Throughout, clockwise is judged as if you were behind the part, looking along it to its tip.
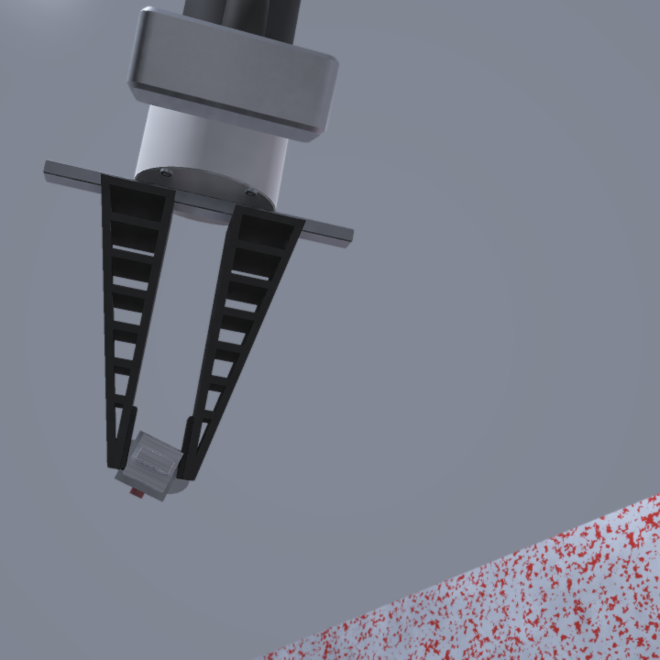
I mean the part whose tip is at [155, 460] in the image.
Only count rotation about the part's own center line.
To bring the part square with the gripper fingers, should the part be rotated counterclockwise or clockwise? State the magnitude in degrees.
17° clockwise
